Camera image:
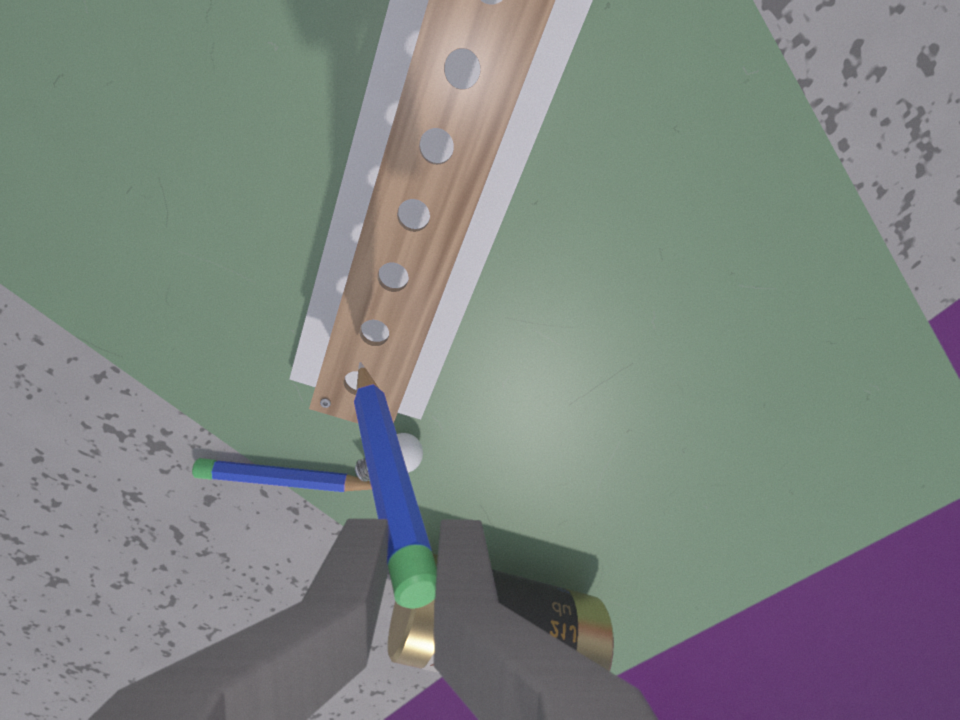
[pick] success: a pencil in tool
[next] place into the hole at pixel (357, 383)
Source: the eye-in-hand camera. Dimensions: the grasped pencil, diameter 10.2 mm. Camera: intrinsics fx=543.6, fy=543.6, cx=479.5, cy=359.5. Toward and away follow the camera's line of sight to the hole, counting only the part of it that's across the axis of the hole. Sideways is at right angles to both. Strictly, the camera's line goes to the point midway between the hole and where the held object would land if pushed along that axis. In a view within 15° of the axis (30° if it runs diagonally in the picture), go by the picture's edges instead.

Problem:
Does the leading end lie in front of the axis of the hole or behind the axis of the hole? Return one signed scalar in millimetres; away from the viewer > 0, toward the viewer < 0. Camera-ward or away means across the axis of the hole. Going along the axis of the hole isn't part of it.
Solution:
-14.9

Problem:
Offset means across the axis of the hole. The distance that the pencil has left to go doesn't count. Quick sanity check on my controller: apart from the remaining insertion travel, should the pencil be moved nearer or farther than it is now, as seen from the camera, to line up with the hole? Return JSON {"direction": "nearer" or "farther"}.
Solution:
{"direction": "farther"}

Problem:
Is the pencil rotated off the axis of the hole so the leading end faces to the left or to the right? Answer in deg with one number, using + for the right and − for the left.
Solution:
-16.0

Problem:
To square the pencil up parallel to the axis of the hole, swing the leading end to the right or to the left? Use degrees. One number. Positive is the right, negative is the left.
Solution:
16.0

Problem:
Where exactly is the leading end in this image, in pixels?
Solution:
[360, 363]

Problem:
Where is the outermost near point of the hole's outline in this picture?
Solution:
[361, 372]

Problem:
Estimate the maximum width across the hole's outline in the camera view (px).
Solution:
28

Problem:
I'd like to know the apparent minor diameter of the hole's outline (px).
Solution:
24

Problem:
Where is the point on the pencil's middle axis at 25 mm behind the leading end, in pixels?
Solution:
[370, 400]

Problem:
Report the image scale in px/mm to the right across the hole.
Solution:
2.6

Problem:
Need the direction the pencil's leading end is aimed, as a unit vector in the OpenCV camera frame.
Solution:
[-0.30, -0.48, 0.82]

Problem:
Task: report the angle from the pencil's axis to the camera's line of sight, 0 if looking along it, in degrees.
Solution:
30.3

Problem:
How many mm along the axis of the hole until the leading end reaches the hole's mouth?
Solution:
10.0 mm

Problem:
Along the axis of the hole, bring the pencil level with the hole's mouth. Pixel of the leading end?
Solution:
[364, 350]
